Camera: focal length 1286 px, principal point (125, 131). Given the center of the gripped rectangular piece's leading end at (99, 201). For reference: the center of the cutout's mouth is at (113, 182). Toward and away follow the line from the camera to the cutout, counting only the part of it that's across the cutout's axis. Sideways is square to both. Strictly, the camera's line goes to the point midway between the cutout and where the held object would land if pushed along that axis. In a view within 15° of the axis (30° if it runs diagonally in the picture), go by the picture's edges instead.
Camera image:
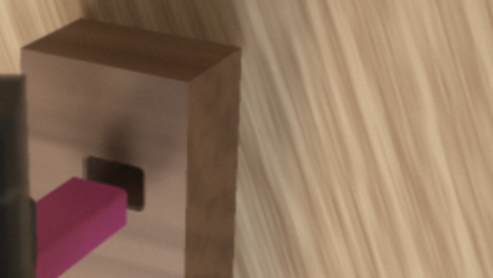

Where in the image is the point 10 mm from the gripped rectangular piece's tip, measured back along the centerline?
(52, 234)
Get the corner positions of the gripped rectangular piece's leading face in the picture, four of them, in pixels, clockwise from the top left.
(71, 175), (127, 189), (127, 227), (71, 212)
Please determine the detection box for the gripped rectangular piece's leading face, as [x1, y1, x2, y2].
[71, 175, 127, 227]
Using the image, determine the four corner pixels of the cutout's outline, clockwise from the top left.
(84, 155), (143, 169), (142, 210), (85, 195)
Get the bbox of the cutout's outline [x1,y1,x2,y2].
[84, 155, 143, 210]
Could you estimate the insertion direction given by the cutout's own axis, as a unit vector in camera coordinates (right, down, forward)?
[0.50, -0.34, 0.80]
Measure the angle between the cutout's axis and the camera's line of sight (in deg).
39 degrees
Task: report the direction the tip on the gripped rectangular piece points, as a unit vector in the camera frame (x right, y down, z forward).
[0.50, -0.33, 0.80]
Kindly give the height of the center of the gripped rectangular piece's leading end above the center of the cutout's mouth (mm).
3.4 mm
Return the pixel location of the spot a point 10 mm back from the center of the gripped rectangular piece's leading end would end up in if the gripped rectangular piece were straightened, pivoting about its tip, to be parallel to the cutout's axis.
(51, 235)
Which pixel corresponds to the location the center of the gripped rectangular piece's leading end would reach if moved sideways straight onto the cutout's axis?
(98, 193)
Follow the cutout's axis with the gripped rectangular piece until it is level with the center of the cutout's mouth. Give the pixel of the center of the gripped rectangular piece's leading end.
(113, 190)
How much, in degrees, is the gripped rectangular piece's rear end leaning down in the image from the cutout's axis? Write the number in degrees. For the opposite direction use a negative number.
0
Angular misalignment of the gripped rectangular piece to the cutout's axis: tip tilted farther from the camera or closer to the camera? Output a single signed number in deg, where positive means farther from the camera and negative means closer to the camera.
0
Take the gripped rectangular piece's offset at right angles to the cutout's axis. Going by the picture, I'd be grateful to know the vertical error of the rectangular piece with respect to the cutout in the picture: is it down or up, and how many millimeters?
Down, 0.7 mm
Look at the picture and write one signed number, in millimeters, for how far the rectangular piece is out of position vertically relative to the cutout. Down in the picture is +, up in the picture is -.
+0.7 mm
